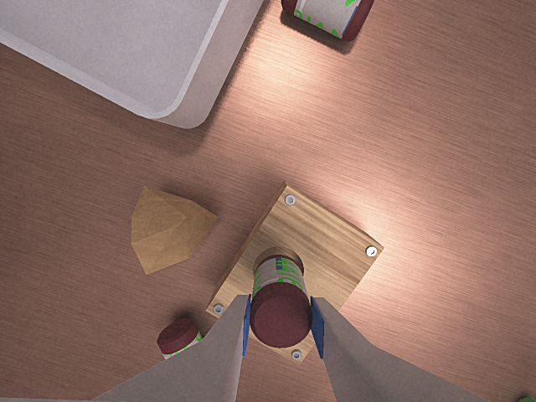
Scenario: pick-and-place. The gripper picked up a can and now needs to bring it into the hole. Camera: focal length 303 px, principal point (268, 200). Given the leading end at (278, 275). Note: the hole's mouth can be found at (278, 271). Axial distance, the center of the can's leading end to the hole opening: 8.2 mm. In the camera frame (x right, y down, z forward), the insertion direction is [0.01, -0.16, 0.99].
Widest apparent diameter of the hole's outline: 51 px
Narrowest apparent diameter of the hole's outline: 48 px
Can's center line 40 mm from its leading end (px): (280, 315)
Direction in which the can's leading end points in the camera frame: [0.01, -0.16, 0.99]
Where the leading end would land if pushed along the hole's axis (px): (277, 269)

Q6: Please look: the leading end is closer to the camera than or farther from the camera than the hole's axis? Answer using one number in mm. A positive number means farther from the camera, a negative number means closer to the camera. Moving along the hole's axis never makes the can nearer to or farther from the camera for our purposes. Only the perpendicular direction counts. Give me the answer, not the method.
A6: -0.8

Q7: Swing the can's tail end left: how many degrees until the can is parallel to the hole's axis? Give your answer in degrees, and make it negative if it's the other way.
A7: -0.2
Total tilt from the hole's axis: 0.2°
